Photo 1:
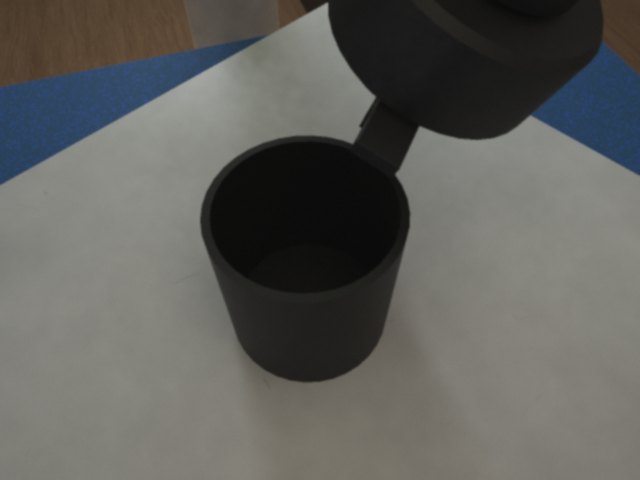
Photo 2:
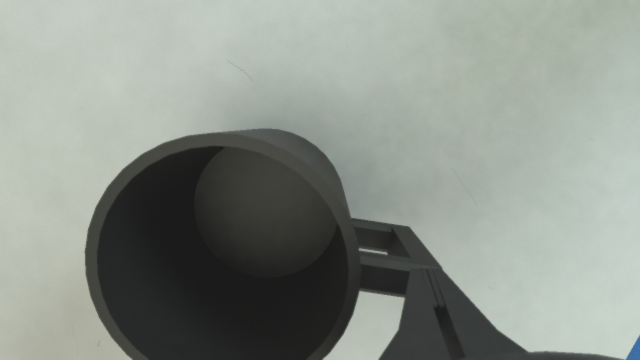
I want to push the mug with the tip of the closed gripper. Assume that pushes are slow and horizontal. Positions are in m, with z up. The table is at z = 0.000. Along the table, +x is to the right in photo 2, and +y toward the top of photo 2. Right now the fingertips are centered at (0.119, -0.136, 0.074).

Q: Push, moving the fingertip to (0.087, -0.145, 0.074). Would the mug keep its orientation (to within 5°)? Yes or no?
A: No

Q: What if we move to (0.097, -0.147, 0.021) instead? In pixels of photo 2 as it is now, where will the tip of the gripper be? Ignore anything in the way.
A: (341, 254)

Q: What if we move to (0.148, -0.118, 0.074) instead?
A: (522, 224)

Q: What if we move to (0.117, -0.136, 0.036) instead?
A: (394, 241)
